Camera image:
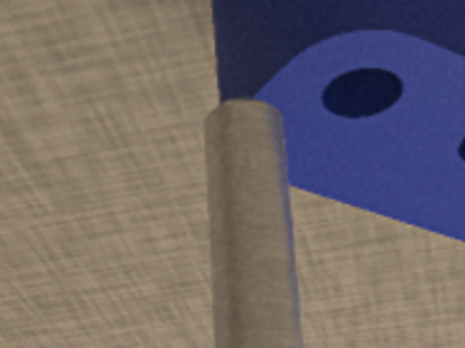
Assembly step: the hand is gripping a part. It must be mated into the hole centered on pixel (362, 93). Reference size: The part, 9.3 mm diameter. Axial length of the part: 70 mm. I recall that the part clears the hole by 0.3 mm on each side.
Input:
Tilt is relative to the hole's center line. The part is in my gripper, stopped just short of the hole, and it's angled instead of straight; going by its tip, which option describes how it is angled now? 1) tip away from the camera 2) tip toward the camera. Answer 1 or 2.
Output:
2
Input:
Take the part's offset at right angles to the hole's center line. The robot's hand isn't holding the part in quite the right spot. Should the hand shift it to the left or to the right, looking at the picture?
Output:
It should shift it to the right.
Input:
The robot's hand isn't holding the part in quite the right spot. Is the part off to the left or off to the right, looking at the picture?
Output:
It's off to the left.
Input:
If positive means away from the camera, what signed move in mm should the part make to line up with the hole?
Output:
+6.2 mm
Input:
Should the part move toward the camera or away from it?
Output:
away
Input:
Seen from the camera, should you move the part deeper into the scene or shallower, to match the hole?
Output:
Deeper
